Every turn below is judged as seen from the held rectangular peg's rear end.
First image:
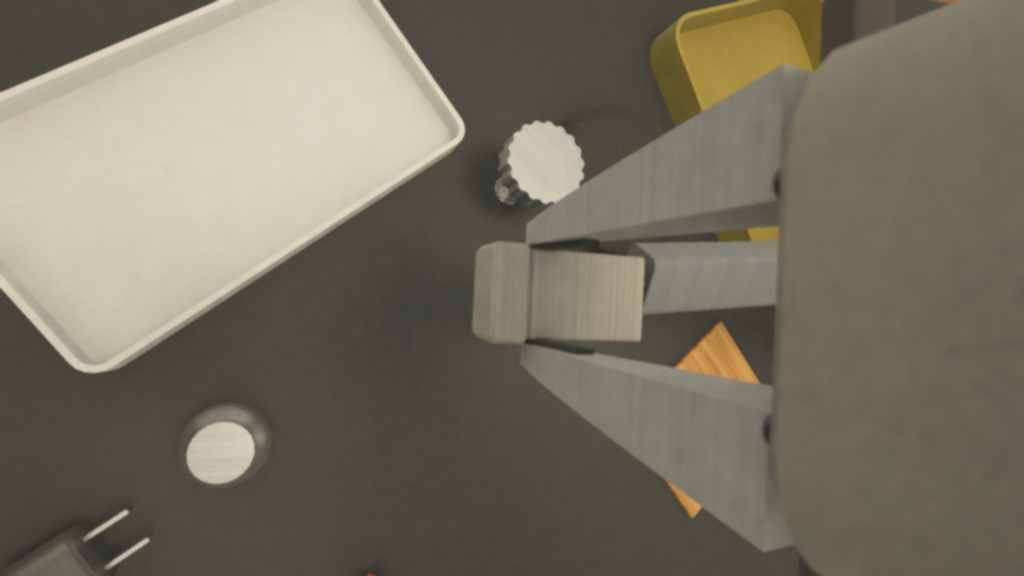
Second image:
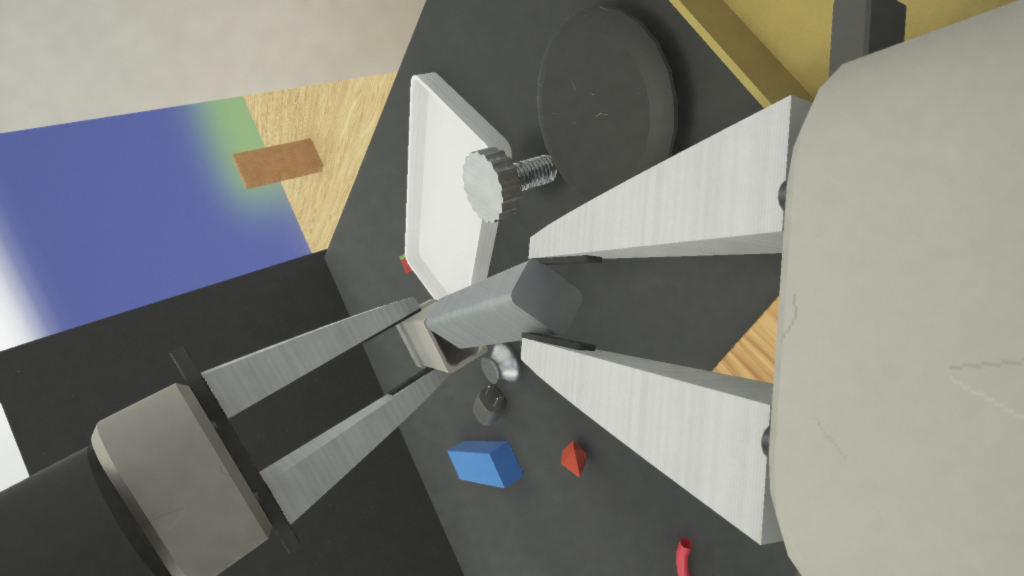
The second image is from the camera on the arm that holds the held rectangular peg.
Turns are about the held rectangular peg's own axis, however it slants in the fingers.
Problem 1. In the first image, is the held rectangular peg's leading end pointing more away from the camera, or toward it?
Toward

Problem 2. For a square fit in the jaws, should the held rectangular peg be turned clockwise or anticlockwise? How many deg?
Anticlockwise, 29°

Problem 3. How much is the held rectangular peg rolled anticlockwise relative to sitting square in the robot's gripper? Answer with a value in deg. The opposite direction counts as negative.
-29
